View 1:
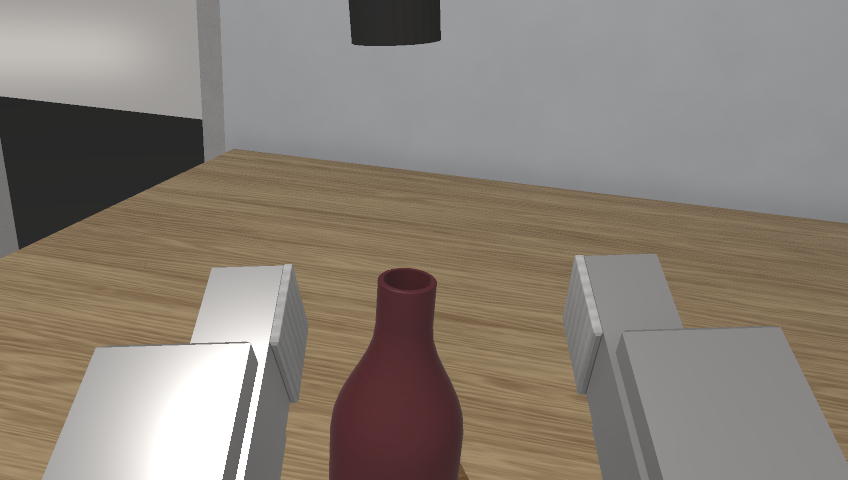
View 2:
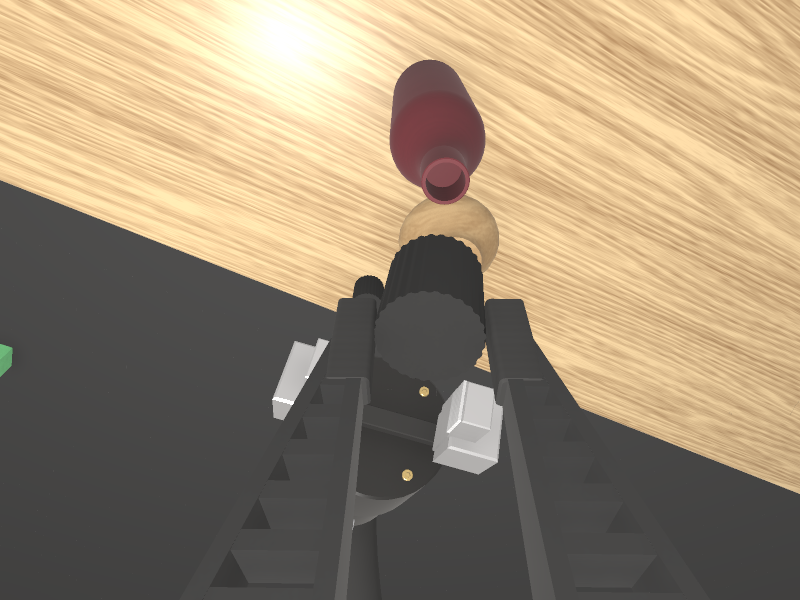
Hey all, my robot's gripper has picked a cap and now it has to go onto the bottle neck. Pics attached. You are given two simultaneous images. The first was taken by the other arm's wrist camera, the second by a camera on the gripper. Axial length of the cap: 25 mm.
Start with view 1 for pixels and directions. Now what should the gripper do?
Swing the cap's back end 6.2 degrees right, pivoting on its leading end. Shift the cap 7.2 mm right and 1.4 mm farther from the camera. Then push it straight on.
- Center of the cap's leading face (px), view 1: (396, 41)
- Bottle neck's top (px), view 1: (407, 279)
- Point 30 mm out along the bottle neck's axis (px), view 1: (414, 182)
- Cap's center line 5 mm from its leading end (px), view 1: (395, 20)
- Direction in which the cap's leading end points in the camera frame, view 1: [0.03, 0.93, 0.38]
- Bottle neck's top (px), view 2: (445, 182)
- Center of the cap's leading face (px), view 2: (435, 276)
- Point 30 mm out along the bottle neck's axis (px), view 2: (452, 216)
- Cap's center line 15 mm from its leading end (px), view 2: (432, 310)
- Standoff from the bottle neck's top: 67.5 mm
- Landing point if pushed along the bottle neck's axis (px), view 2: (425, 180)
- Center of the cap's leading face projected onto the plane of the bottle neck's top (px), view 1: (383, 280)
